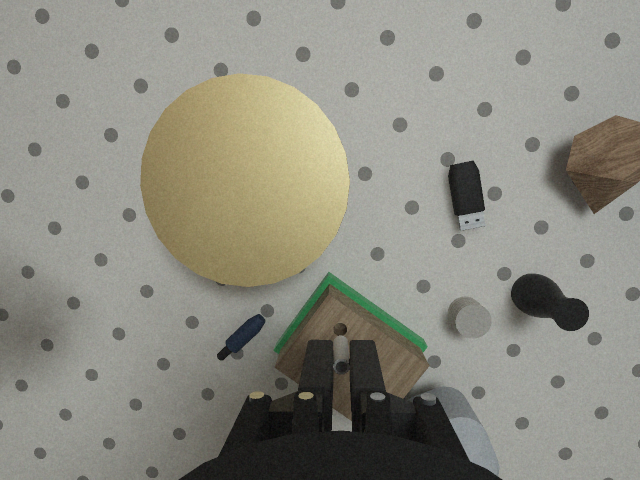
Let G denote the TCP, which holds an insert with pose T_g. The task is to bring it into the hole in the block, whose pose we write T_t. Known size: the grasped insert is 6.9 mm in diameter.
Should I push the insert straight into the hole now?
Yes. It's lined up and straight, so guide it straight in.
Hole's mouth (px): (340, 329)
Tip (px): (340, 342)
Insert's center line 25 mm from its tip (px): (341, 365)
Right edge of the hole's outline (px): (347, 329)
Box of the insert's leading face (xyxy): [333, 335, 347, 349]
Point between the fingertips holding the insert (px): (341, 359)
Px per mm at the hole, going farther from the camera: 1.8
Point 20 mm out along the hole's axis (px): (340, 344)
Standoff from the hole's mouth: 18.0 mm
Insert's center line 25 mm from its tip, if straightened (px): (341, 365)
